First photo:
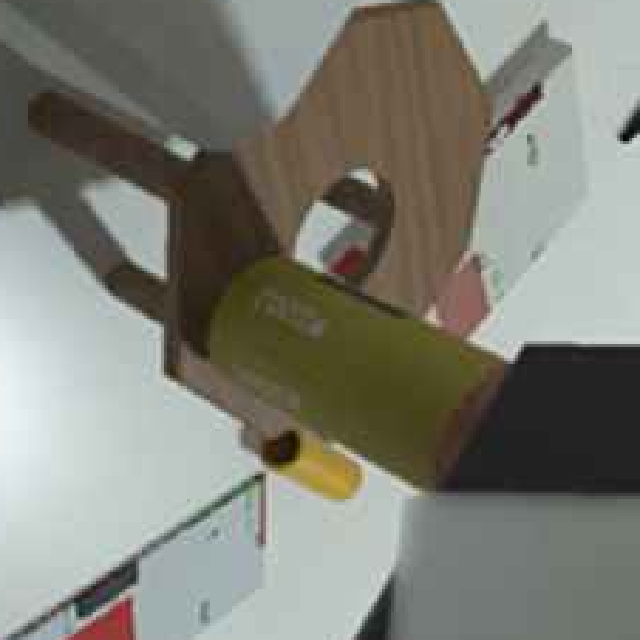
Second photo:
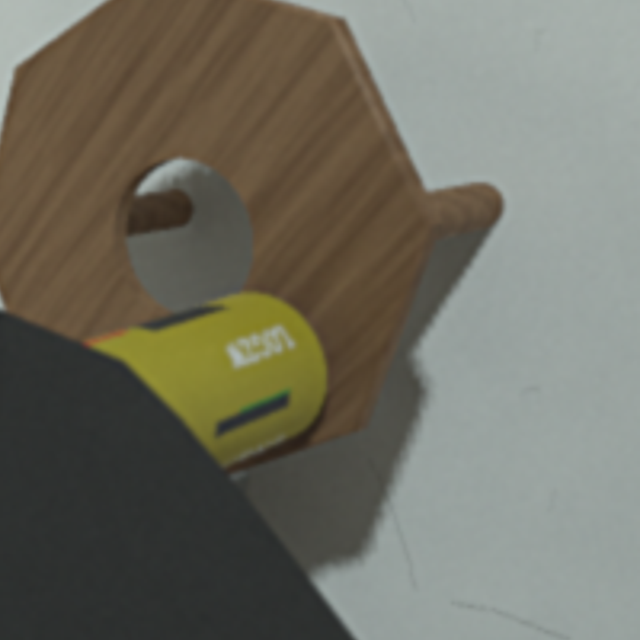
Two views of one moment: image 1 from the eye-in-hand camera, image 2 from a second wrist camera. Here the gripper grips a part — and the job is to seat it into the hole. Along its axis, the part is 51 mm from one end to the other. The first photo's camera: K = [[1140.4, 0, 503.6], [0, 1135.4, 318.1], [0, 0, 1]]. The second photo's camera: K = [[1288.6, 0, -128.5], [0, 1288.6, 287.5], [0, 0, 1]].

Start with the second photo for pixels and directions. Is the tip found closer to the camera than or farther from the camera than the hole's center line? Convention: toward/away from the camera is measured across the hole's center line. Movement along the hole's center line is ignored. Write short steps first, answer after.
The second photo: tip at [260, 365], hole at [180, 240]
The first photo: tip at [260, 319], hole at [346, 239]
Let g be the gap along the axis, d the offset away from the second photo's camera, and s the offset downward in the second photo
s ≈ 13.7 mm
In the second photo it looks -5.1 mm out along the axis: 0.56 g + 0.82 d - 0.08 s = -5.1
In the first photo it looks -4.0 mm out along the axis: 0.82 g - 0.23 d - 0.52 s = -4.0
Solving: g = 2.0 mm, d = -6.3 mm
=> closer
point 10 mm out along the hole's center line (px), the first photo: [415, 274]
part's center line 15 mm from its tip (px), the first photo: [368, 376]
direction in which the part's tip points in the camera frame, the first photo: [-0.80, -0.36, 0.48]
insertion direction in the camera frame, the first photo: [-0.80, -0.41, 0.43]
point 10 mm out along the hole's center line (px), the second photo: [120, 252]
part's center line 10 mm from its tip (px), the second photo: [197, 389]
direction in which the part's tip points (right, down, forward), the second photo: [0.76, -0.18, 0.63]
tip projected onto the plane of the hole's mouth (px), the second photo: [271, 362]
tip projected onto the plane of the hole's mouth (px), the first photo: [246, 311]
